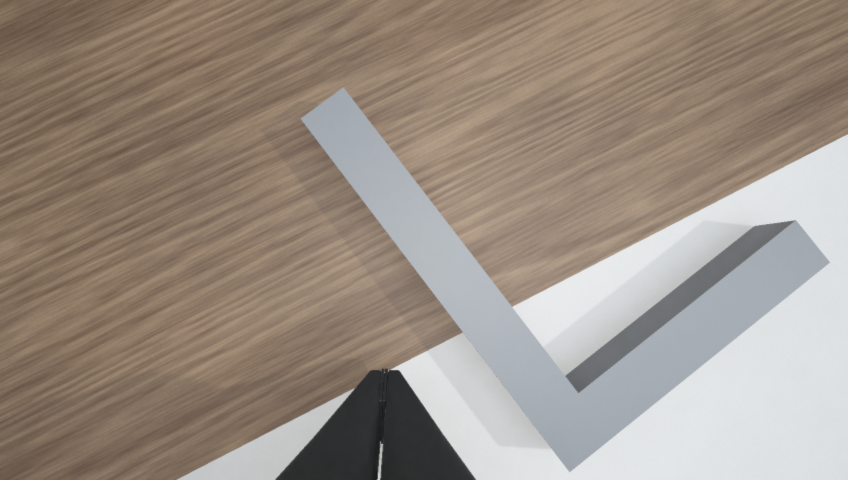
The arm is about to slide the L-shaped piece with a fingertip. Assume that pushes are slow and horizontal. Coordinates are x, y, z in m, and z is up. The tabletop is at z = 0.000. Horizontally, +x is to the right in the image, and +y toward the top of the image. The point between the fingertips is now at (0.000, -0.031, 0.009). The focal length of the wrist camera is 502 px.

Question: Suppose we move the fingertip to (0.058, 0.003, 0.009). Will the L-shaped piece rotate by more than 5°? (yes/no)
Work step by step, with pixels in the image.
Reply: The push goes from (385, 389) to (571, 280).
In the image, it goes mostly right.
The center of mass is at (544, 294).
The push's line passes through the center of mass.
Pushing right, through the center of mass, slides it with almost no turn.
Answer: no
